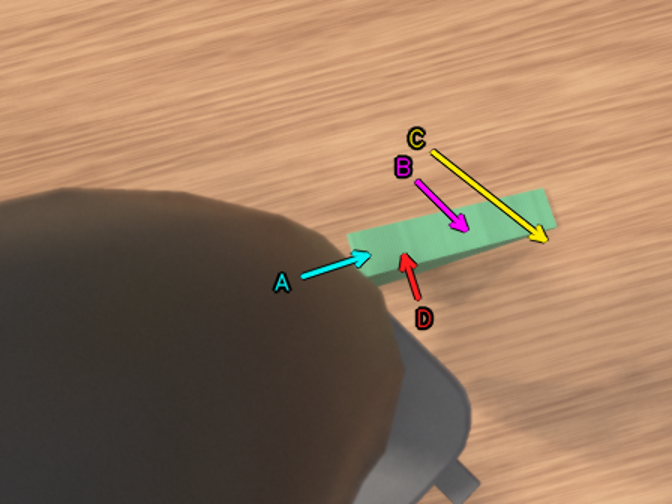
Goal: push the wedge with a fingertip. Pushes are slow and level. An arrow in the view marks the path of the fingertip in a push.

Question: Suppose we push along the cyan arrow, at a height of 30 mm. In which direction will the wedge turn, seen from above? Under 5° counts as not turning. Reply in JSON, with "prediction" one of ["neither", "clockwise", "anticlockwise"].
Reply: {"prediction": "neither"}
